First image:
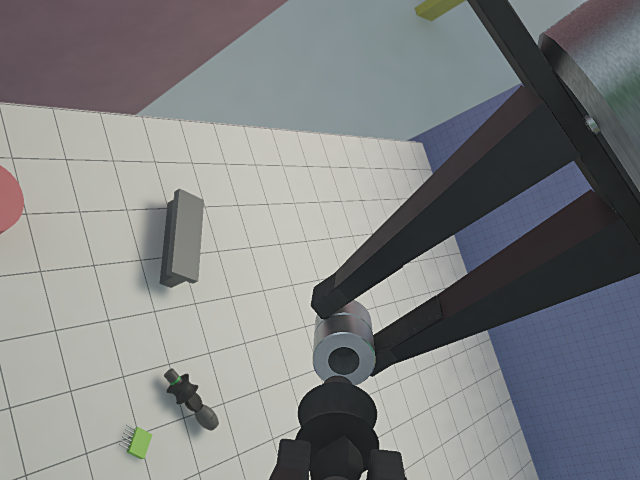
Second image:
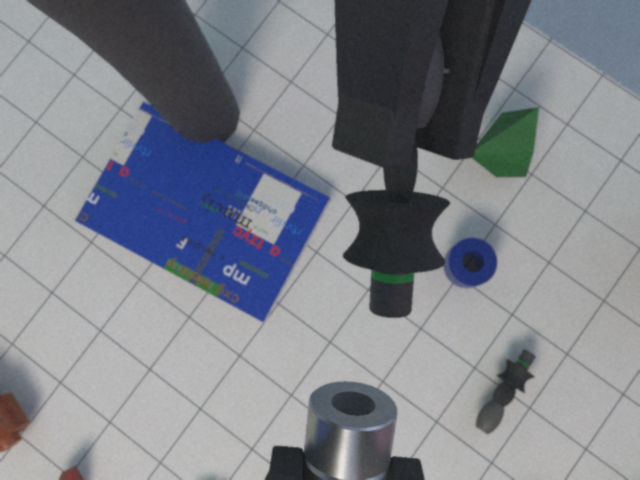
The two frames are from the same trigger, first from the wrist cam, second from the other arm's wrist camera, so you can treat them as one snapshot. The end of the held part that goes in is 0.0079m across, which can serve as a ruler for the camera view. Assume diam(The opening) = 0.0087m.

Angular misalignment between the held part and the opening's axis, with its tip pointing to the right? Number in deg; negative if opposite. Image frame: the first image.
1

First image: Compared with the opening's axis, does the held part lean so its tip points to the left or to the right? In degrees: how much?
right, 1°

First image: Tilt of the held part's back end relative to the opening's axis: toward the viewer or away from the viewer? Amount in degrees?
away, 5°

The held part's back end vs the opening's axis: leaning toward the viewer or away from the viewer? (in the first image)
away

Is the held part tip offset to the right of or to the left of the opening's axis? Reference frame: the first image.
left

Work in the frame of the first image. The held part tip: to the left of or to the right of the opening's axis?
left

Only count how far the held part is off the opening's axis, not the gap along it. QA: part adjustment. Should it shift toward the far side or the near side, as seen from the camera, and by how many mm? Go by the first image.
Far side, 4.4 mm
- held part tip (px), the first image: (337, 388)
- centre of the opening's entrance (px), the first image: (343, 361)
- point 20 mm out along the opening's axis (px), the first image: (344, 401)
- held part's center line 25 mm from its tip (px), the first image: (336, 460)
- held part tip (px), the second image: (390, 310)
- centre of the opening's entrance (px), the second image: (353, 403)
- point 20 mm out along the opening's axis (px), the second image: (365, 309)
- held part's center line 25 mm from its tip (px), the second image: (398, 176)
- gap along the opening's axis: 20.8 mm
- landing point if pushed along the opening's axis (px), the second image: (376, 408)
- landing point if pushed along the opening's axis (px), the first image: (337, 347)

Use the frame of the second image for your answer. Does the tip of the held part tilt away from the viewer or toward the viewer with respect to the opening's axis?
toward

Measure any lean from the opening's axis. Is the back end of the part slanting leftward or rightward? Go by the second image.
It slants leftward.
